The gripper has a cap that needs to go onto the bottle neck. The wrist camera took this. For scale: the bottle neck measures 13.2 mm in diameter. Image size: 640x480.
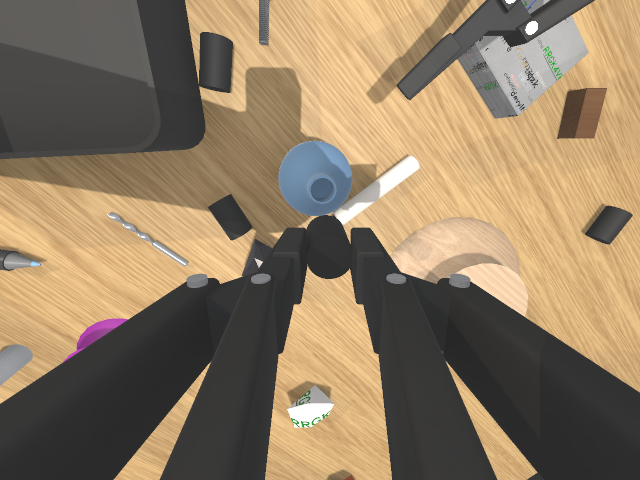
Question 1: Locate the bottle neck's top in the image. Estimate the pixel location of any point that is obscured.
(322, 190)
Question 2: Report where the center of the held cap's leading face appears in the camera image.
(325, 233)
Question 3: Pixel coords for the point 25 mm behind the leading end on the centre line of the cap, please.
(329, 255)
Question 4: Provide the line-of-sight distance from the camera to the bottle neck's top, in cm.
13.1 cm
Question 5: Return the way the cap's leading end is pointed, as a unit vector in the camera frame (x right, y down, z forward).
[-0.08, -0.35, 0.93]
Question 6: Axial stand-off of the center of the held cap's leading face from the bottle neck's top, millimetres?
Unclear from nearly end-on: about 1 to 16 mm. A look from the side would help.
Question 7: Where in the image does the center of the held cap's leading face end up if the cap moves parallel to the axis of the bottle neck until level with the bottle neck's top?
(324, 231)
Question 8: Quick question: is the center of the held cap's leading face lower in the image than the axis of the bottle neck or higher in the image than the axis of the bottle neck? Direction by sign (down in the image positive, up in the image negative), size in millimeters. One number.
+19
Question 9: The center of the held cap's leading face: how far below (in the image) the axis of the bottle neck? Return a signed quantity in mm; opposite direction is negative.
+19
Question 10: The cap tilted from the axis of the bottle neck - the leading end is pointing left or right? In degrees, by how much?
Right, 2°
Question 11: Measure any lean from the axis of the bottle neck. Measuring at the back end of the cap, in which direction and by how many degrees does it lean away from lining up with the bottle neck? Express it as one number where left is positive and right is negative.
+2°
